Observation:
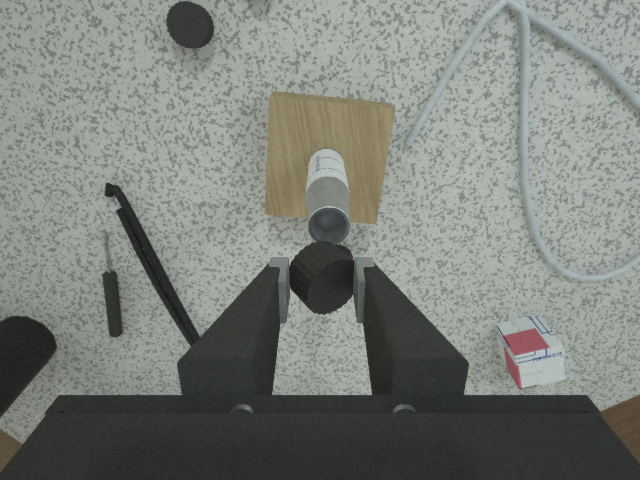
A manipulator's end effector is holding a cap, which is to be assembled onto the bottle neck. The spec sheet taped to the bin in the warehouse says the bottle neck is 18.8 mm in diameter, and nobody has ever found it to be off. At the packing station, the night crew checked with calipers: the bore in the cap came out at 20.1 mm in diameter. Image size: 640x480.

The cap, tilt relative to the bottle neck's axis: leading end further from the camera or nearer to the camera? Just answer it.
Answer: nearer
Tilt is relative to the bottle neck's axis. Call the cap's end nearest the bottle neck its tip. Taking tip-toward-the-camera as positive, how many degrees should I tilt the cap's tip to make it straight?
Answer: -8 degrees
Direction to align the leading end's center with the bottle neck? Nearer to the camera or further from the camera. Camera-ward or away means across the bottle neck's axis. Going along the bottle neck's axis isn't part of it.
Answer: nearer
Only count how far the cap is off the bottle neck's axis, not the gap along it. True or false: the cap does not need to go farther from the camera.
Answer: True
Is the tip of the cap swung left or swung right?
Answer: It's swung left.
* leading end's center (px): [313, 267]
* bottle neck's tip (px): [329, 226]
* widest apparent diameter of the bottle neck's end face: 43 px
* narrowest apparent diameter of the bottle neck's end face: 39 px
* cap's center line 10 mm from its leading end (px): [327, 280]
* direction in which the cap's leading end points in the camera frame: [-0.55, -0.46, 0.70]
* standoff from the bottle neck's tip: 14.0 mm
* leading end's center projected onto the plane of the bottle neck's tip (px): [314, 252]
